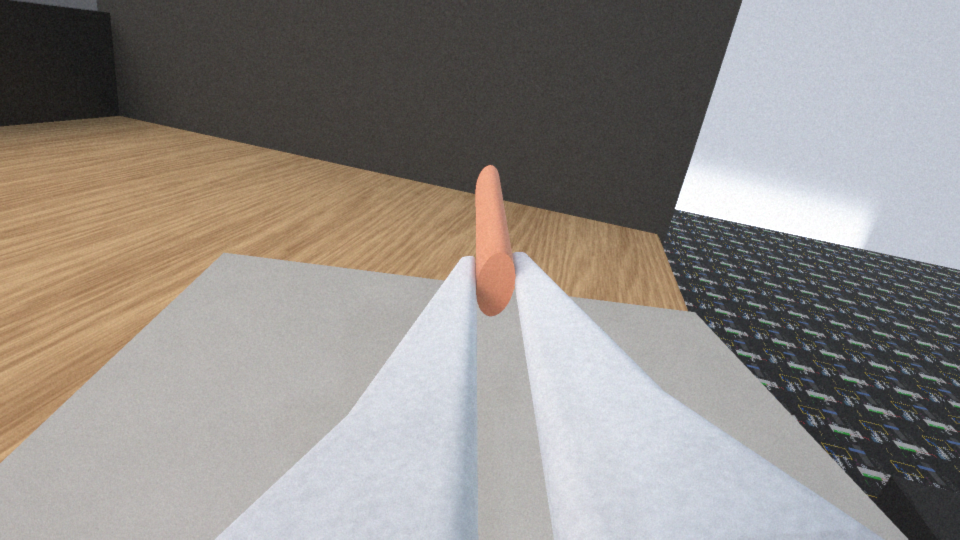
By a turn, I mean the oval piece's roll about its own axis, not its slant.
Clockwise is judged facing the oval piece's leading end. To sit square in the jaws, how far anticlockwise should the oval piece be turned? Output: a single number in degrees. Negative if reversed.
-14
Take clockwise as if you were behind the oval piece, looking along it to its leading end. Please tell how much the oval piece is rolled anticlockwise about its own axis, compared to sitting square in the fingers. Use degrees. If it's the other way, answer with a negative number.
-14
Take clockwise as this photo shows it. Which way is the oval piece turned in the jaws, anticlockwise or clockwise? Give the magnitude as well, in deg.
14° clockwise
